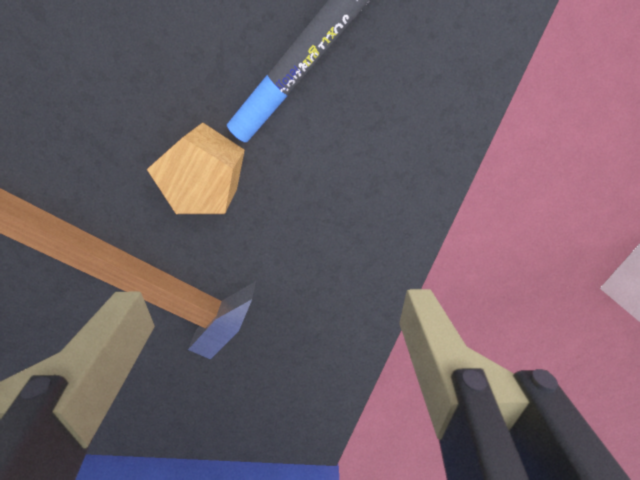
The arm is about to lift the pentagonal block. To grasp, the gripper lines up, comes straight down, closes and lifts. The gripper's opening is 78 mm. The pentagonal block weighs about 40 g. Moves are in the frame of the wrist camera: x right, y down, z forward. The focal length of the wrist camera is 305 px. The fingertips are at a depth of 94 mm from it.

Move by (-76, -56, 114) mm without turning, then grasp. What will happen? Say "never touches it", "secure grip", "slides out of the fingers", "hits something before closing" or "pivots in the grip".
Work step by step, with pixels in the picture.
Open fingertips: (131, 189) and (247, 189)
Their height above the table: 21 mm
Way in: clear.
The fingers overlap it by 17 mm from their tips.
Width at the pads: 41 mm
Once gripped, the pads press on it about 20° from head-on.
Weight: about 40 g
Center of mass: (202, 171), 12 mm horizontally from the middle of where it's gripped
The pads can hold that.
Answer: secure grip
